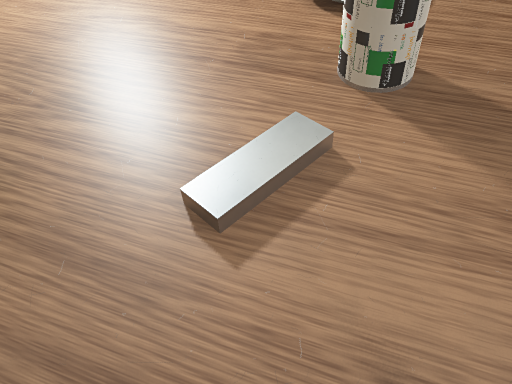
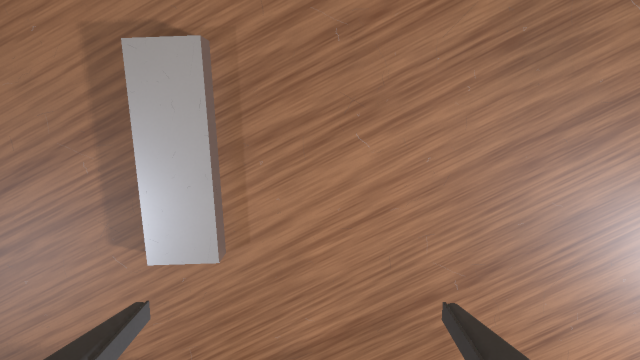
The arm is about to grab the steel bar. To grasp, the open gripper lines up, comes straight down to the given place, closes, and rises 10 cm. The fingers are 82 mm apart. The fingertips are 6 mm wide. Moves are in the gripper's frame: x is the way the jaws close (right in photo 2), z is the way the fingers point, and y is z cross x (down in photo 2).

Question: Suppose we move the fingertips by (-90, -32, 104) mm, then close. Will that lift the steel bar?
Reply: No

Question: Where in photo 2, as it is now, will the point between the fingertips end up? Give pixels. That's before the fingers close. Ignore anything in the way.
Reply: (137, 154)

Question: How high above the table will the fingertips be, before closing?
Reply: 23 mm

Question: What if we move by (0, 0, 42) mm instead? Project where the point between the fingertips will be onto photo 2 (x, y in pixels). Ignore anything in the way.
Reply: (302, 256)
